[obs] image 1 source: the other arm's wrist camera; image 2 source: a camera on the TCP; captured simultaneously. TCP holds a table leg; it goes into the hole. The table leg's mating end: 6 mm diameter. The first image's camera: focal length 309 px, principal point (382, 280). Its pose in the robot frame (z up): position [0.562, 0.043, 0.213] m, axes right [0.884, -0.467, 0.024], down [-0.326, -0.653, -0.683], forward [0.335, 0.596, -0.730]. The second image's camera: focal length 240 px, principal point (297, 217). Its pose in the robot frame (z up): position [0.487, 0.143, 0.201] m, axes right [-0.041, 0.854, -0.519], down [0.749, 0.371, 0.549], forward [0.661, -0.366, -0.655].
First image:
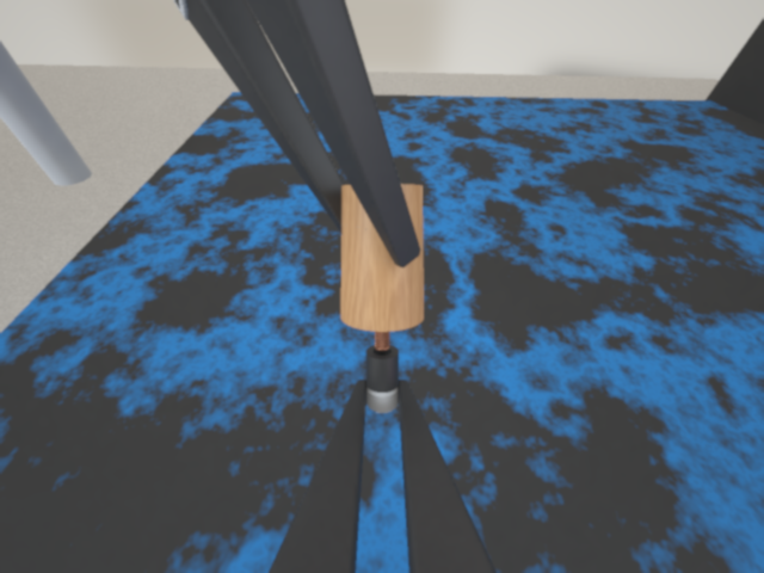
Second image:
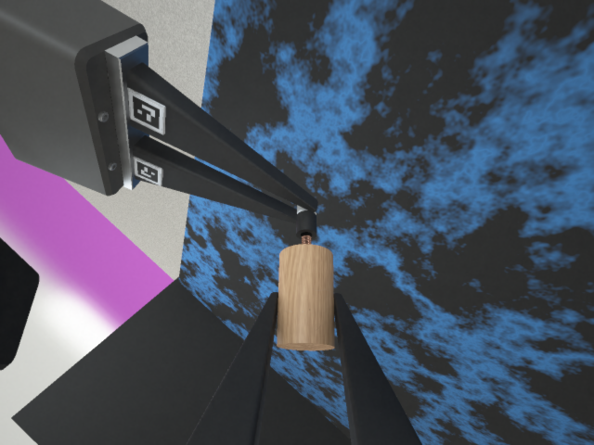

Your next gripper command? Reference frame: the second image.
It's lined up and straight, so slide it straight in.
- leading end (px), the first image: (382, 346)
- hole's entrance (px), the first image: (382, 351)
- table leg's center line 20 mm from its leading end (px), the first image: (382, 298)
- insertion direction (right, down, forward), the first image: [0.00, 0.97, 0.24]
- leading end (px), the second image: (306, 237)
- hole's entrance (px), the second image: (306, 235)
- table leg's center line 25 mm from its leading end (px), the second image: (306, 275)
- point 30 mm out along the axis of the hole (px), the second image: (306, 281)
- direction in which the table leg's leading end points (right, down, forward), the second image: [0.03, -0.82, 0.57]
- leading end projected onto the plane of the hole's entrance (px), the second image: (306, 235)
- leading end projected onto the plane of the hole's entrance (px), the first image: (382, 351)
